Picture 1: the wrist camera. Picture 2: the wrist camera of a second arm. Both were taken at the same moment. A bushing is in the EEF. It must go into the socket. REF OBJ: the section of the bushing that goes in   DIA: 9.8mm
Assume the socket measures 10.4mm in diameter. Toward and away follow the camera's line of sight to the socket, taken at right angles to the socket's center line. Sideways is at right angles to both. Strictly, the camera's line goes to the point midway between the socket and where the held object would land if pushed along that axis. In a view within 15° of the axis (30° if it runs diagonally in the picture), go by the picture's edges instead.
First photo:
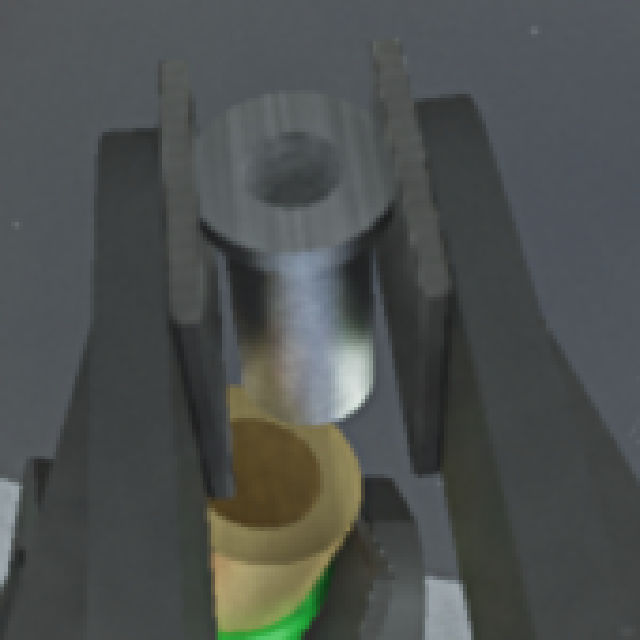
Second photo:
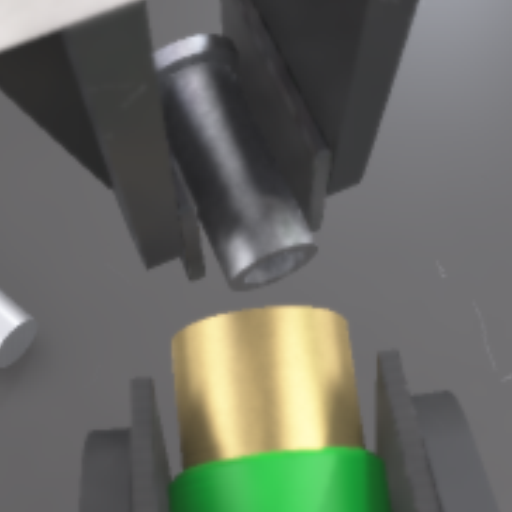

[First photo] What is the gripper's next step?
Tilt the bushing's rear end 14 deg right and 10 deg away from the camera, pivoting on its leading end. Move the bushing 5.0 mm toward the camera. Then push it straight in.

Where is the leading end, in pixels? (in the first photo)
(308, 370)

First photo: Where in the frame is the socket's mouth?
(256, 472)

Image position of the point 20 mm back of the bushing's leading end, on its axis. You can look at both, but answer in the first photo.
(296, 213)

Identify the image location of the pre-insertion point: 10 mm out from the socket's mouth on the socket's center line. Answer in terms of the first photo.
(288, 406)

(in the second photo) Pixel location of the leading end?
(273, 267)

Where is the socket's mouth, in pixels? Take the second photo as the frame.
(259, 336)

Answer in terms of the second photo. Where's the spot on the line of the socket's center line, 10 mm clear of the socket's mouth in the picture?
(247, 239)

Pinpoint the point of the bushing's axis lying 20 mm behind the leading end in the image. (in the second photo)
(199, 106)

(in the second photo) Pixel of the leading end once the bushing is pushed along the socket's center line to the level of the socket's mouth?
(283, 347)

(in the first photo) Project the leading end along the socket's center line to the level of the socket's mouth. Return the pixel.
(281, 427)

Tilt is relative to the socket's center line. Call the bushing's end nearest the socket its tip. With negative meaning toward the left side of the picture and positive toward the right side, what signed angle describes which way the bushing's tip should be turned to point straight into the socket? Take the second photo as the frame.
-17°

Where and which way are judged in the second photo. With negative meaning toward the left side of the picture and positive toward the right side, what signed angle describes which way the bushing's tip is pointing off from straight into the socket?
+17°
